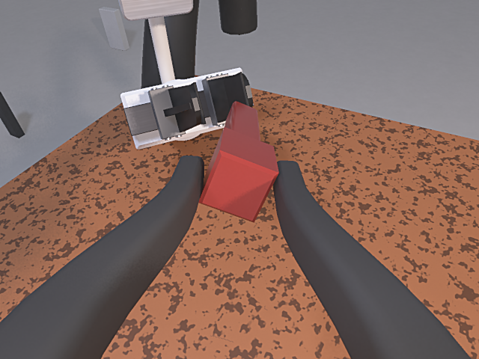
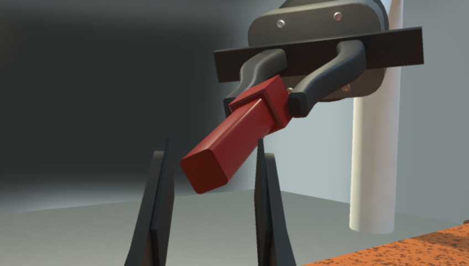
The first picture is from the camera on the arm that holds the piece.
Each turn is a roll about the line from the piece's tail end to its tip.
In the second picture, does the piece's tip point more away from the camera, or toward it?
toward
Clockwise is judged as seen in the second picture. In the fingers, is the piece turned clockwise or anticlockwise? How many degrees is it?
anticlockwise, 19°
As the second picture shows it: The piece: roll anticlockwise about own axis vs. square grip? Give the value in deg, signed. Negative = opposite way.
19
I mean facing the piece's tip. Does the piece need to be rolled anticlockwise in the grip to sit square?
no
